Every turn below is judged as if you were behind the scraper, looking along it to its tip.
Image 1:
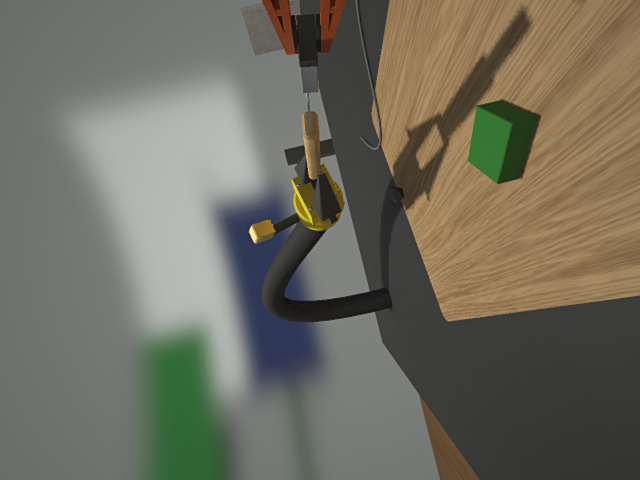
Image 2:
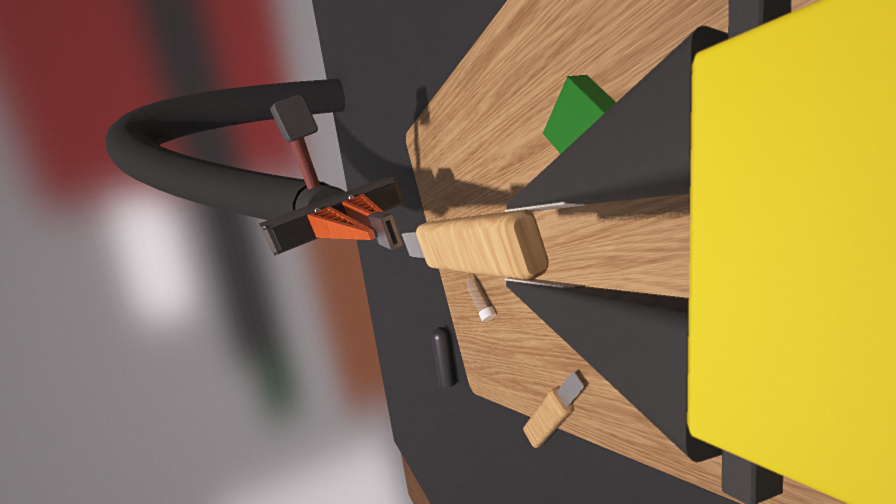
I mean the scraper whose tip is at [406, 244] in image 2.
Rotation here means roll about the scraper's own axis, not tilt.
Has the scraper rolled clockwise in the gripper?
no
